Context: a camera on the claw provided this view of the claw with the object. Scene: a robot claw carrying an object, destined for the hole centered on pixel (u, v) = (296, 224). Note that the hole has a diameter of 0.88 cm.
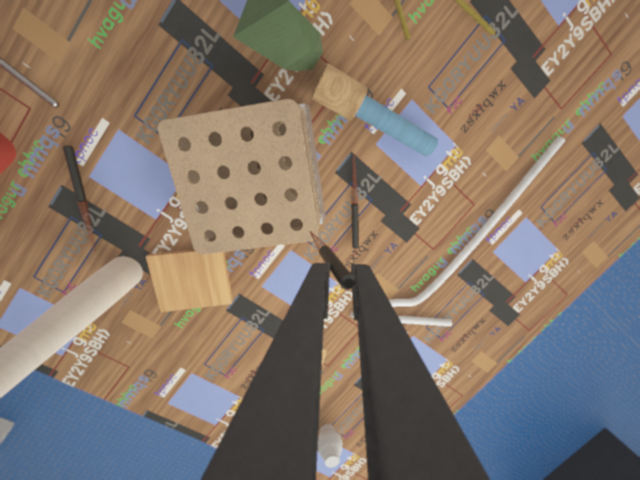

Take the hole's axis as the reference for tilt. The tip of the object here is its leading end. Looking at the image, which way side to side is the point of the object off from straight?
Left
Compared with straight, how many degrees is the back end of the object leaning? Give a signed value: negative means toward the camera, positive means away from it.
-9°
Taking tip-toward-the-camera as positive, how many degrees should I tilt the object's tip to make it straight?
9 degrees
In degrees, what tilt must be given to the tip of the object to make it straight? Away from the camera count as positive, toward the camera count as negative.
-9°
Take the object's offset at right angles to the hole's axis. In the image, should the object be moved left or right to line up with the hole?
Left
